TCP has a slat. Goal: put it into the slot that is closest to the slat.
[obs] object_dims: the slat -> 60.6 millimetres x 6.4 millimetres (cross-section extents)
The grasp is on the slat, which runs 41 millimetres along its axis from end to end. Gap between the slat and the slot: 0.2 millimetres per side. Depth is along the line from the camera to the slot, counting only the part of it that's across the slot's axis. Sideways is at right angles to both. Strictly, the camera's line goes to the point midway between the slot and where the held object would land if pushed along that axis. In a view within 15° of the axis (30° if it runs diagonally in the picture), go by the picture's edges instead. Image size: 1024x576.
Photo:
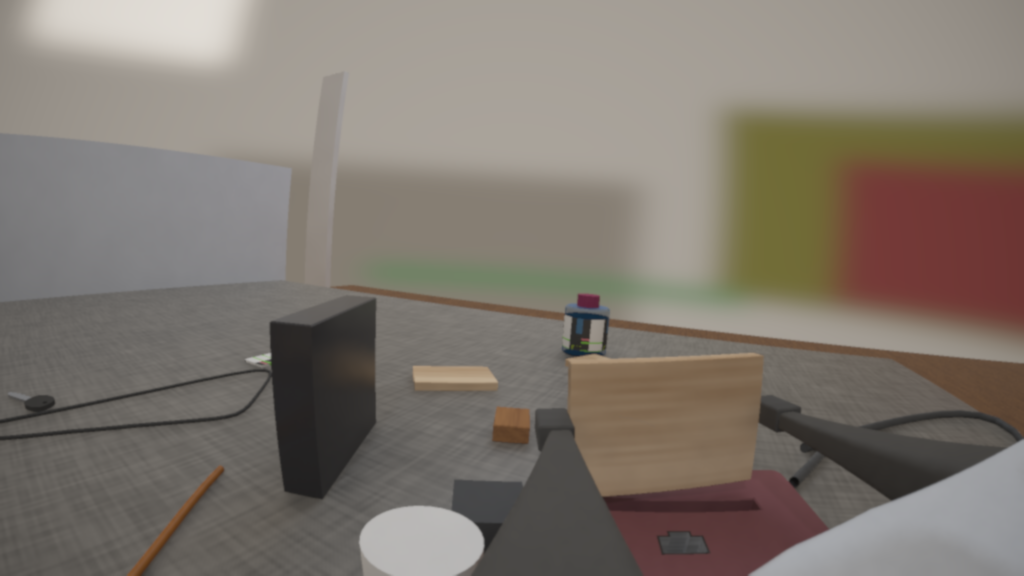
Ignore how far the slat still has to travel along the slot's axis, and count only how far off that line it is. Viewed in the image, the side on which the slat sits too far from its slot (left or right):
Left
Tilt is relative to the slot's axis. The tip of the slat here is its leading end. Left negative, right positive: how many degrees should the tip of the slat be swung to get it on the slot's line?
-5.9°
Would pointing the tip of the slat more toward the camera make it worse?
Yes
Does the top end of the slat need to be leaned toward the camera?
Yes
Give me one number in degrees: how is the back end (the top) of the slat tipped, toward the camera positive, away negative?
-3.5°
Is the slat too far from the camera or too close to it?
Too far from the camera, by 4.5 mm.
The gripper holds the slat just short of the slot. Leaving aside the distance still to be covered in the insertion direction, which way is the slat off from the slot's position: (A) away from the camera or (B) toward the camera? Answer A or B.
A
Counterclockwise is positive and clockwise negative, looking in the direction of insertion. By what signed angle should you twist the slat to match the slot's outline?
-6.8°
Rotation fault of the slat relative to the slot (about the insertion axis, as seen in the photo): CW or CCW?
CCW
